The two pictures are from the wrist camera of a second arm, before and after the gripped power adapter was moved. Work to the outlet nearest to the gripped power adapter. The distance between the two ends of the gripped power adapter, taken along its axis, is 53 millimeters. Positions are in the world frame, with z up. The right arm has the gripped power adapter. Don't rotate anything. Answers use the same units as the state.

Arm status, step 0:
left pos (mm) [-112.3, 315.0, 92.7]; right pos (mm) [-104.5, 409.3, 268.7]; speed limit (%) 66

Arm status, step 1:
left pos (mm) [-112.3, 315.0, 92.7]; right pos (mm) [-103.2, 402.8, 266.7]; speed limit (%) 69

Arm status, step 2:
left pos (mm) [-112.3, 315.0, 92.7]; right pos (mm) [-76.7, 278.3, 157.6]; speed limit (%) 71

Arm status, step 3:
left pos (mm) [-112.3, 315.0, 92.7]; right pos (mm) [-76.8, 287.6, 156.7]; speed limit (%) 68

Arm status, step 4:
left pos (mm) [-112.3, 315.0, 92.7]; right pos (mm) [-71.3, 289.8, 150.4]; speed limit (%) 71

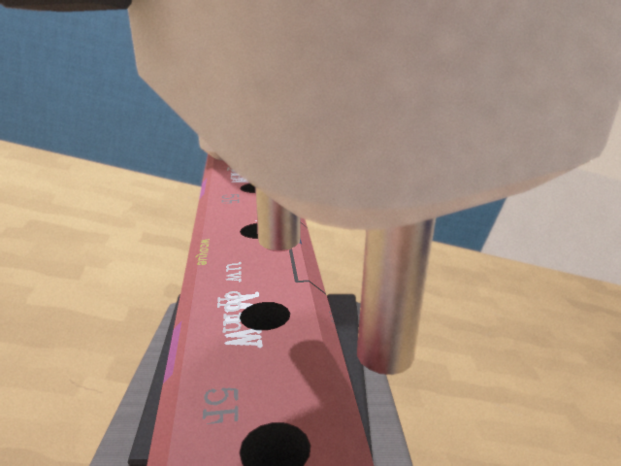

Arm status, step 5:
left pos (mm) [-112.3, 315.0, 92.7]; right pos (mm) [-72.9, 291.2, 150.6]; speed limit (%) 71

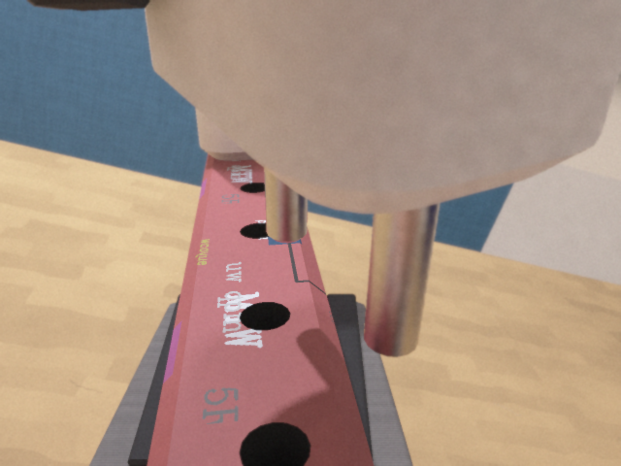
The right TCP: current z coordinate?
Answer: 150.6 mm
